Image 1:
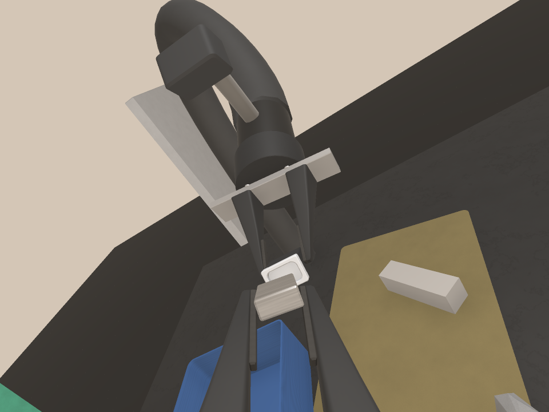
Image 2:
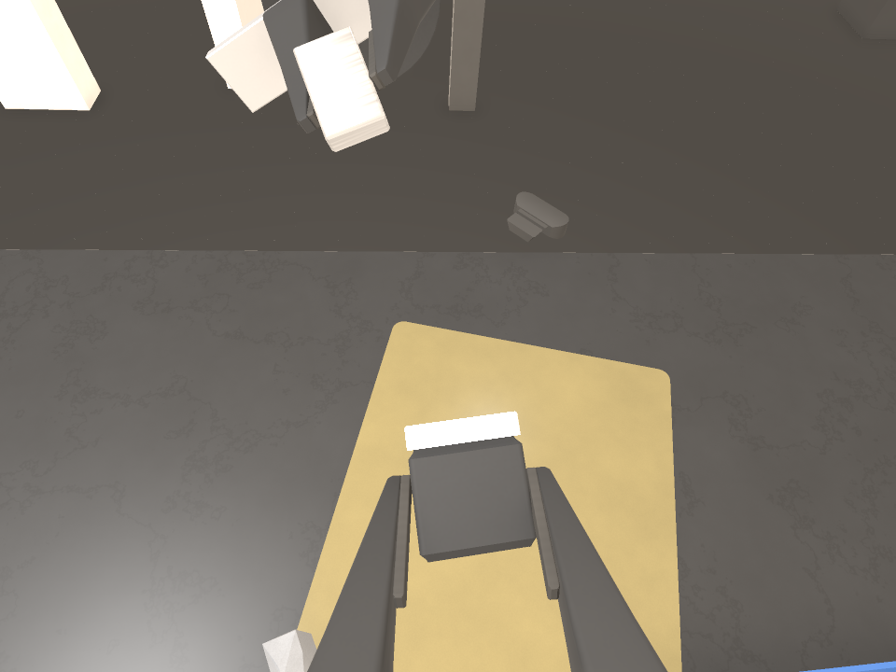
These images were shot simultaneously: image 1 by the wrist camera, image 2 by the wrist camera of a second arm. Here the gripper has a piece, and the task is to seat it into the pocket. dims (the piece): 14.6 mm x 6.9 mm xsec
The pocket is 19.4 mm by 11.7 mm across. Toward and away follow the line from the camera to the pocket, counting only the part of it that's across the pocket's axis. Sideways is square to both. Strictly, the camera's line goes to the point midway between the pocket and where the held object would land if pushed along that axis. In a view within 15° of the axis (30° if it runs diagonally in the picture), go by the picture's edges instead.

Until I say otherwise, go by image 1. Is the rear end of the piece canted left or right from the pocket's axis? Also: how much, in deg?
7° right

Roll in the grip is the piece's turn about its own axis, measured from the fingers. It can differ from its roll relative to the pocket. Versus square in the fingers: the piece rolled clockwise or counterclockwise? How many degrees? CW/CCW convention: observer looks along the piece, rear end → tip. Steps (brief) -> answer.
Across its tip, its midline runs from [261, 293] to [294, 281]
Square in the fingers, that would run from [260, 288] to [295, 286]
So it's rolled about 16° counterclockwise
Answer: 16° counterclockwise

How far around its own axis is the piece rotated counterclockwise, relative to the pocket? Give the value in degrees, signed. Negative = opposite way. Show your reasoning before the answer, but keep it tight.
Across its tip, its midline runs from [261, 293] to [294, 281]
Matched to the pocket, that would run from [262, 295] to [293, 279]
So it's rolled about 8° clockwise
Answer: -8

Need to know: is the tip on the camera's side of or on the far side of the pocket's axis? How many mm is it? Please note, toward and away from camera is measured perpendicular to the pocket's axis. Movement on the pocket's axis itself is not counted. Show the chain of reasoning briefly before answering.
Image 1: tip at [277, 287], pocket at [284, 276]
Image 2: tip at [359, 135], pocket at [458, 420]
Let g be the gap along the axis, d the offset away from image 1's camera, and s the offset to the right in image 1
s ≈ 0.0 mm
In image 1 it looks 4.9 mm out along the axis: 0.31 g + 0.95 d = 4.9
In image 2 it looks 67.1 mm out along the axis: 1.0 g - 0.02 d - 0.03 s = 67.1
Solving: g = 66.8 mm, d = -16.6 mm
Answer: 16.6 mm to the camera's side

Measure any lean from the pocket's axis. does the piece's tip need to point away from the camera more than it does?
no

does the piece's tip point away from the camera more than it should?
yes
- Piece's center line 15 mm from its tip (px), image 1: [278, 296]
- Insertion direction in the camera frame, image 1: [0.19, -0.07, 0.98]
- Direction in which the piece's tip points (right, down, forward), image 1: [0.00, 0.04, 1.00]
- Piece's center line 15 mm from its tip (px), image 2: [338, 80]
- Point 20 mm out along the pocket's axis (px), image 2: [446, 333]
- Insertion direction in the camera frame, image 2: [0.14, 0.97, -0.19]
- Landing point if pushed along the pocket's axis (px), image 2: [393, 427]
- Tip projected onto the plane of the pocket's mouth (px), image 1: [298, 252]

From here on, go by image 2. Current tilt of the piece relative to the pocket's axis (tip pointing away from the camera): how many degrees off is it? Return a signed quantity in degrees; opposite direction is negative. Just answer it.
1
